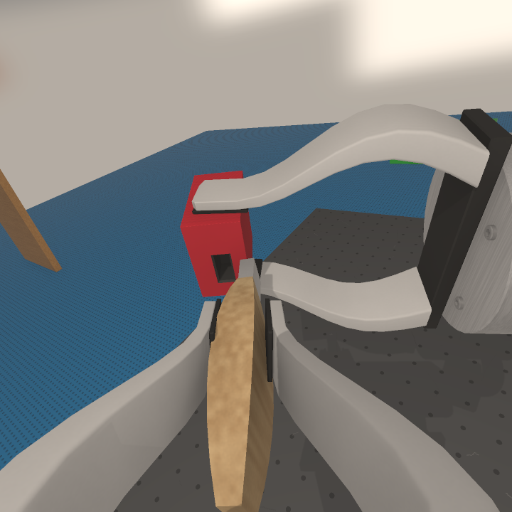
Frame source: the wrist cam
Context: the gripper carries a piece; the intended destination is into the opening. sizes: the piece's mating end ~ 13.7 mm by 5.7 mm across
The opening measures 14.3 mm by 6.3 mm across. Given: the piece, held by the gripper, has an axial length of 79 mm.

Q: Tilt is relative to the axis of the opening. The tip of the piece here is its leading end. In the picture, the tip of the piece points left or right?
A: right
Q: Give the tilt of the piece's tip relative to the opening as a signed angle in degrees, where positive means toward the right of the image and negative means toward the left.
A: +2°
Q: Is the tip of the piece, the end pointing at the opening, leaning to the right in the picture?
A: Yes
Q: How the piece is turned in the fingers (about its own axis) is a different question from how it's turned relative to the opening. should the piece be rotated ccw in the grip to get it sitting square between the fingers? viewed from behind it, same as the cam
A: no
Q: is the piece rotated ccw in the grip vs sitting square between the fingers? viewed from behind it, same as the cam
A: yes
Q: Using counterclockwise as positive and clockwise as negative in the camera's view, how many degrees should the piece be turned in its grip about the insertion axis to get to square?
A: -12°
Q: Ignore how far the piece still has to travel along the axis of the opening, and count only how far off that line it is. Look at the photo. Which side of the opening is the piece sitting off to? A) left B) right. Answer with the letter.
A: B
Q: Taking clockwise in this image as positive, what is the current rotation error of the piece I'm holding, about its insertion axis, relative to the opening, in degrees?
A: -6°
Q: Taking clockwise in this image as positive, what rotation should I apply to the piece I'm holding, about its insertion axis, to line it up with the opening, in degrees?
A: +6°
